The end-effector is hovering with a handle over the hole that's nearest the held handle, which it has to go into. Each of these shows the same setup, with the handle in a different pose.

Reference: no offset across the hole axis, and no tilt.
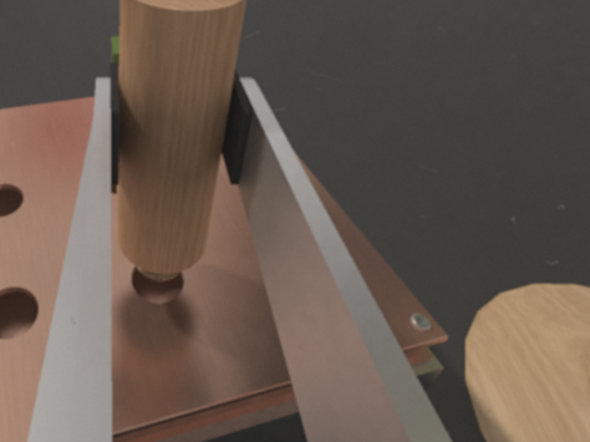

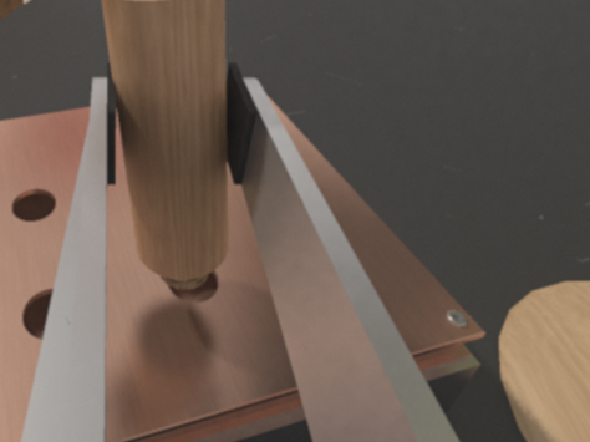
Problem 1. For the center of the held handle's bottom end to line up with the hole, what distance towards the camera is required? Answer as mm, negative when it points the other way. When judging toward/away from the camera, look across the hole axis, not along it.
-6.7

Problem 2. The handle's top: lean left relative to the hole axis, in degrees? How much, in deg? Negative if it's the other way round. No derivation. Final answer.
6

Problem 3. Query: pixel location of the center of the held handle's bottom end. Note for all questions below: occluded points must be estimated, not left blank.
(183, 269)

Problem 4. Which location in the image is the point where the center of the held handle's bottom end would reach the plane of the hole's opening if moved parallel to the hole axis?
(181, 295)

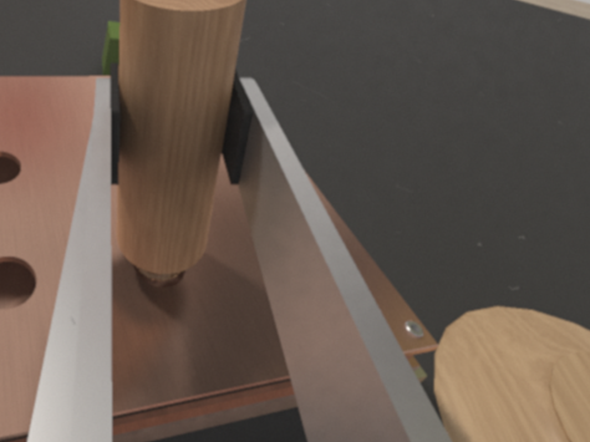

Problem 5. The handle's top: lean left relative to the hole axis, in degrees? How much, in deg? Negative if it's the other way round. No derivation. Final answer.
8

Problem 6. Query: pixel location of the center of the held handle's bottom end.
(159, 260)

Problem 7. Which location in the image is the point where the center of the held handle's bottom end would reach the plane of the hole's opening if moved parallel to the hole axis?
(158, 262)

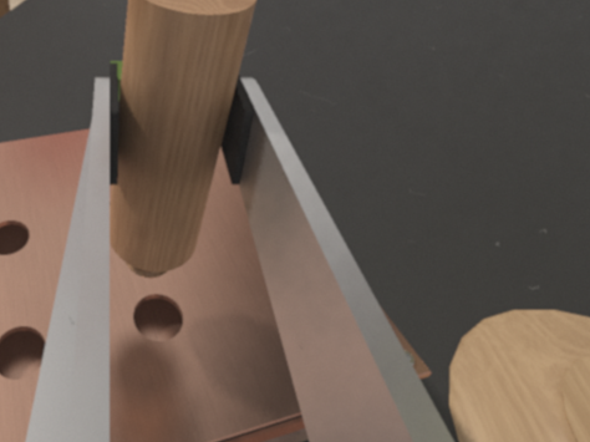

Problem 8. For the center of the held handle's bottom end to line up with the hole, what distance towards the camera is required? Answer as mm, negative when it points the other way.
2.0

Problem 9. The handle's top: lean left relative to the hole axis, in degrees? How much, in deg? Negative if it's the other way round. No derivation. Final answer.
-3

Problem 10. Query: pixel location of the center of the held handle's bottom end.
(148, 257)

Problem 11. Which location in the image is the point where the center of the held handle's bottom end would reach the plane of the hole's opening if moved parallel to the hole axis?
(144, 309)

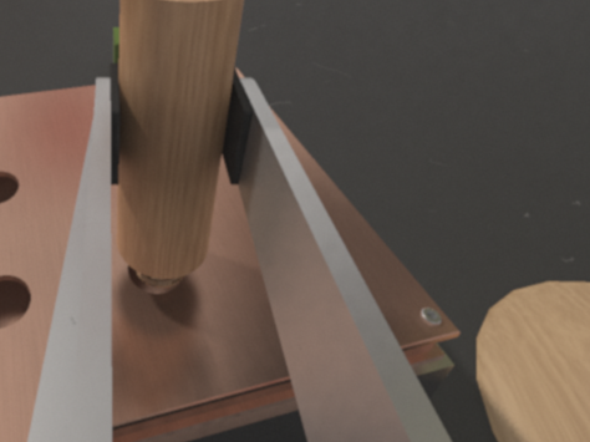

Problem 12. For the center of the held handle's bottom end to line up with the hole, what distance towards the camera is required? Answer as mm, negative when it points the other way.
-0.7

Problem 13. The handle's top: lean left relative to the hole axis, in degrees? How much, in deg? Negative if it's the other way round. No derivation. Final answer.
0

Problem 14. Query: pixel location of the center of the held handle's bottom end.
(160, 267)

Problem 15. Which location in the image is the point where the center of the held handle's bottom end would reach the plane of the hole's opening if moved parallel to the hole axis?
(159, 271)

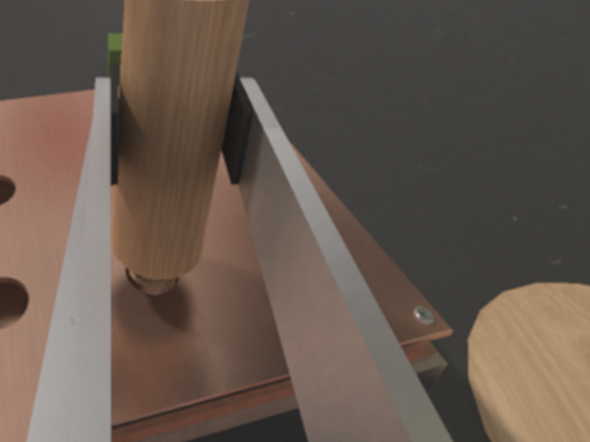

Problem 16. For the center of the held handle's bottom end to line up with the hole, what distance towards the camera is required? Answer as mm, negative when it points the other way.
-1.9

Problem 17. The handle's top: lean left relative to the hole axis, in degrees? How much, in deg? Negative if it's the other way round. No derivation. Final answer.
-1

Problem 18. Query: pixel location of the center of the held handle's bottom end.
(153, 268)

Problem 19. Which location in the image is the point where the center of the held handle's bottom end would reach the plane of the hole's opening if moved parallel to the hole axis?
(152, 275)

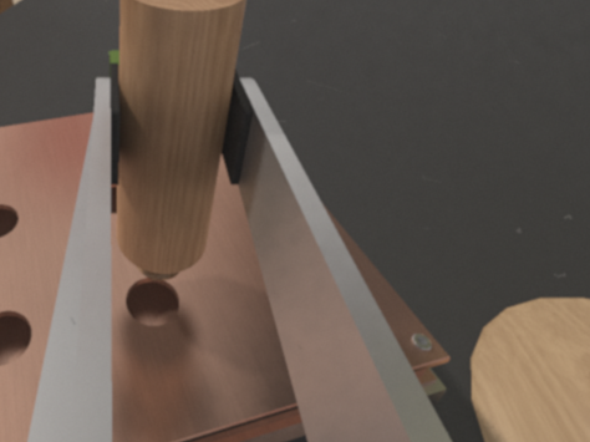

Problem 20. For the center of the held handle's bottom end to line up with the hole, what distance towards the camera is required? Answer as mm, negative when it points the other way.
5.2

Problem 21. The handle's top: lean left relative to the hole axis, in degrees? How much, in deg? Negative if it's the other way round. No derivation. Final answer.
-1

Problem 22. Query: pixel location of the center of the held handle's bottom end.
(159, 260)

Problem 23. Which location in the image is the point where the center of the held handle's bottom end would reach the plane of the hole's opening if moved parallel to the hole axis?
(157, 286)
